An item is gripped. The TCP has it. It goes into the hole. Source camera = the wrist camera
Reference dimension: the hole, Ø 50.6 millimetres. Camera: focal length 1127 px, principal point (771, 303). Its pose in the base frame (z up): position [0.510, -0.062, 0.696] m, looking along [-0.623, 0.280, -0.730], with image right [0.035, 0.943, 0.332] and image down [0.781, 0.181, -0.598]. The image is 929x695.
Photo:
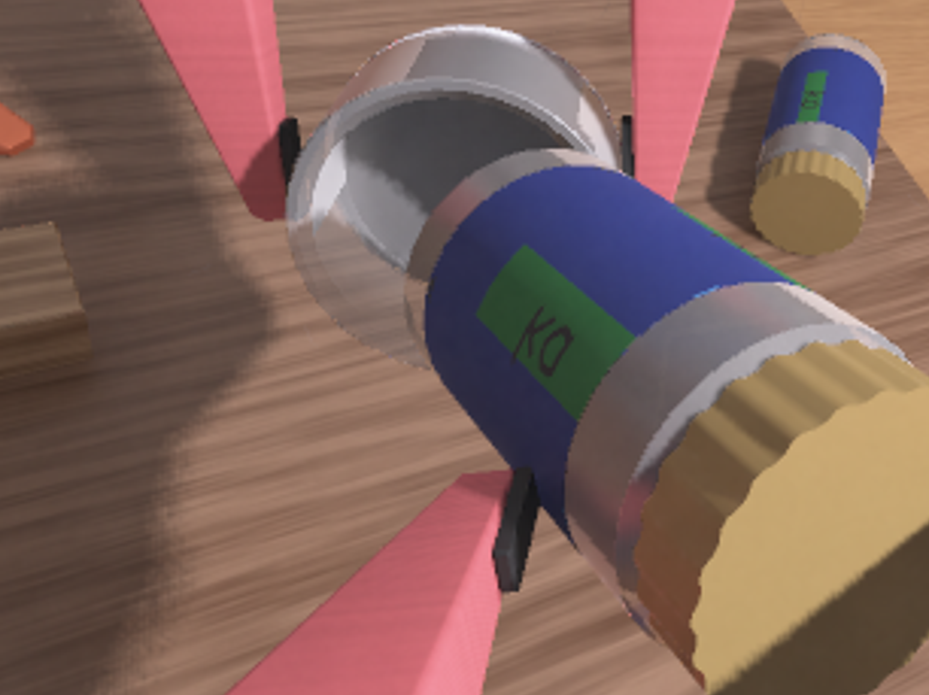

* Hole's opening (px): (457, 237)
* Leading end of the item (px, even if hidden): (534, 275)
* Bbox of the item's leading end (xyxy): [413, 157, 642, 385]
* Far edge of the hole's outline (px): (431, 353)
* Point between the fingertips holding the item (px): (756, 462)
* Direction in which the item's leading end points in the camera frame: [-0.56, -0.38, 0.74]
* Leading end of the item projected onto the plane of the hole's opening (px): (543, 222)
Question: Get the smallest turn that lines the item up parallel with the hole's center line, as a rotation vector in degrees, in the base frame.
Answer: [10, 10, -24]
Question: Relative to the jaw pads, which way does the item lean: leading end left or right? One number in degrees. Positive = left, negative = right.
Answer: 31
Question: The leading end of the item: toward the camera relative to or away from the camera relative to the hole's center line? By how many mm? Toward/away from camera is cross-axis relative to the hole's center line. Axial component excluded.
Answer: Toward, 7 mm
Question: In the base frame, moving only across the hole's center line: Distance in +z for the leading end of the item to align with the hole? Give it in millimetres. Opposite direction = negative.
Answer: -6
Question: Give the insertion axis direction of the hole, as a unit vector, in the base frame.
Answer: [-0.92, 0.06, -0.38]
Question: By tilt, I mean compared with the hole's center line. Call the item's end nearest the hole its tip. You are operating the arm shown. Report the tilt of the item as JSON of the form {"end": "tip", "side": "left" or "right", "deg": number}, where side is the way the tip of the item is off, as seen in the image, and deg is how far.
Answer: {"end": "tip", "side": "left", "deg": 26}
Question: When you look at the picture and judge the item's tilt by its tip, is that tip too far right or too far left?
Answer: The tip is too far left.
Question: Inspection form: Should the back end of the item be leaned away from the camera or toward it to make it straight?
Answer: The back end should be leaned 12° away from the camera.
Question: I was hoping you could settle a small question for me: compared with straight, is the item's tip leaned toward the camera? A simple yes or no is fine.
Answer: No
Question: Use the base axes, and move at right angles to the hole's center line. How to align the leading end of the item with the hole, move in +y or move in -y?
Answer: -y
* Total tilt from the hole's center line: 28°
